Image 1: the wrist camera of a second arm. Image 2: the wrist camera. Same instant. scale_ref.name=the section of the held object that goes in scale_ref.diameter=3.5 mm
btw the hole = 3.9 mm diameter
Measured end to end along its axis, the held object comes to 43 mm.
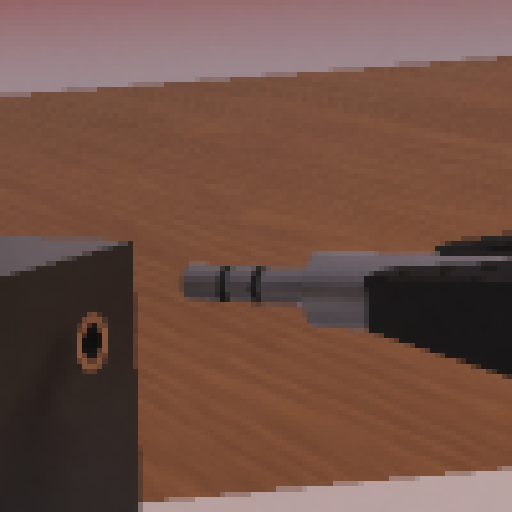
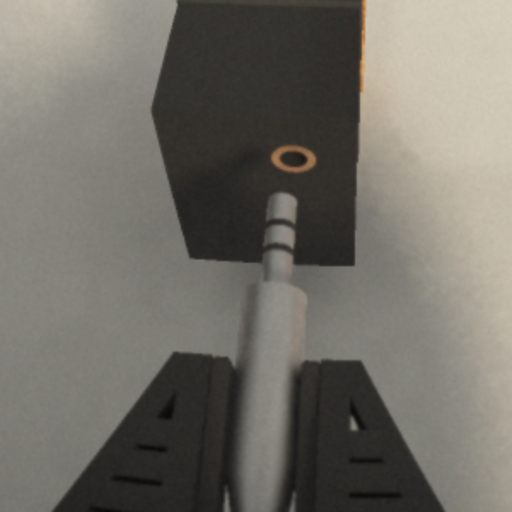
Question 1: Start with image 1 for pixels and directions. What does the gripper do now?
Shift the held object 6.6 mm toward the bottom of the picture and 1.7 mm to the far side. Then push it straight in.
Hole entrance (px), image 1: (91, 342)
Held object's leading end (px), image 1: (186, 281)
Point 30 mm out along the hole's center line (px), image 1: (368, 361)
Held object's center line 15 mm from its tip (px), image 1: (328, 289)
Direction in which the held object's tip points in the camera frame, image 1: [-0.78, -0.08, 0.63]
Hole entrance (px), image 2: (293, 158)
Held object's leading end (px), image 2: (282, 197)
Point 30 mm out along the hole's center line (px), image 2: (278, 356)
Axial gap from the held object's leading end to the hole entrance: 11.2 mm
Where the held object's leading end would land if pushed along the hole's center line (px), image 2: (288, 128)
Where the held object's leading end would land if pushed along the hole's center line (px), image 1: (87, 276)
